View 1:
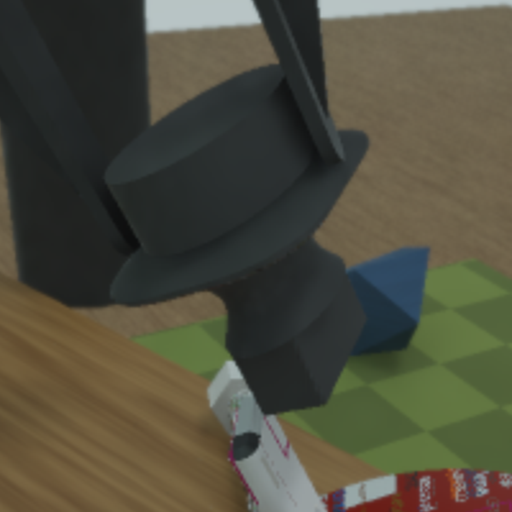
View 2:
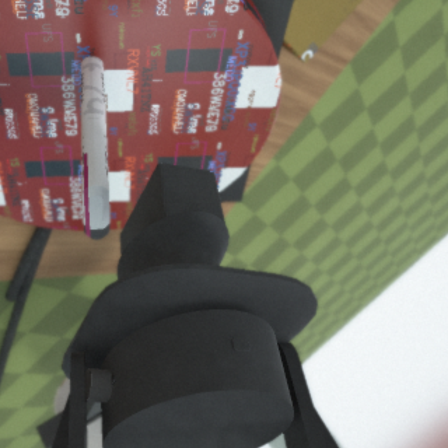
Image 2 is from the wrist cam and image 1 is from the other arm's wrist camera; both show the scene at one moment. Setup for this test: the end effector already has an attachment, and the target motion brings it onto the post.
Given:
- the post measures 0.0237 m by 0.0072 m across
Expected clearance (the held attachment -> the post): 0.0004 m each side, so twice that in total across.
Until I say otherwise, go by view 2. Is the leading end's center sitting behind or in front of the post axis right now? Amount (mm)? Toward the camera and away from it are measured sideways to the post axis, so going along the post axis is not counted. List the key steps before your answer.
View 2: leading end at (164, 205), post at (96, 218)
View 1: leading end at (317, 366), post at (243, 421)
Let g be the gap along the axis, d the offset away from view 2's camera, and s the offset to the right in view 2
s ≈ 18.1 mm
In view 2 it looks -2.8 mm out along the axis: 0.81 g + 0.59 d - 0.04 s = -2.8
In view 1 it looks 2.4 mm out along the axis: 0.89 g - 0.44 d - 0.13 s = 2.4
Solving: g = 2.1 mm, d = -6.5 mm
So: 6.5 mm in front

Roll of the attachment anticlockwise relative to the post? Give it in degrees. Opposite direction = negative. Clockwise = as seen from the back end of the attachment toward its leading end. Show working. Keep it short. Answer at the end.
Across its leading end, its midline runs from (136, 201) to (191, 209)
Matched to the post, that would run from (135, 206) to (193, 204)
So it's rolled about 17° clockwise
So: -17

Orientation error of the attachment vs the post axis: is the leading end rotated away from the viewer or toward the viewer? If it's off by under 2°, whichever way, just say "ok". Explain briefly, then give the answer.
If it were straight, the attachment would be seen about 53° from end-on
It's seen about 53° from end-on
Its back end leans 53 - 53 = 0°
So: ok

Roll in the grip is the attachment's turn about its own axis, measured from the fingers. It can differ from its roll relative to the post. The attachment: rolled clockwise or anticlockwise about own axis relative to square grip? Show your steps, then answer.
Across its leading end, its midline runs from (136, 201) to (191, 209)
Square in the fingers, that would run from (135, 206) to (193, 204)
So it's rolled about 17° clockwise
So: clockwise

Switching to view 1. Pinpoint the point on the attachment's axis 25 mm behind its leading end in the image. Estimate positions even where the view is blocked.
(266, 264)

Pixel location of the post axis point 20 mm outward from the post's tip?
(199, 343)

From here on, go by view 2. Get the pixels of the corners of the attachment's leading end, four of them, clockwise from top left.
(158, 161), (216, 171), (169, 242), (118, 235)

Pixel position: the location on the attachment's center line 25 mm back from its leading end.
(175, 292)

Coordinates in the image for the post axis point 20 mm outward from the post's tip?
(98, 285)

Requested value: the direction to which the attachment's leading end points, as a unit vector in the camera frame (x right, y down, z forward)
[-0.06, -0.72, 0.69]

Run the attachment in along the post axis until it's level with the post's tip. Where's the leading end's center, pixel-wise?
(163, 198)

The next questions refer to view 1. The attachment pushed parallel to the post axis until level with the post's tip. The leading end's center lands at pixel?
(321, 374)

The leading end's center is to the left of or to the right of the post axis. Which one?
right

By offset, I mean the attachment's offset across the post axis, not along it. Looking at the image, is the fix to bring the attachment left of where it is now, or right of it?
The fix is to bring it left.
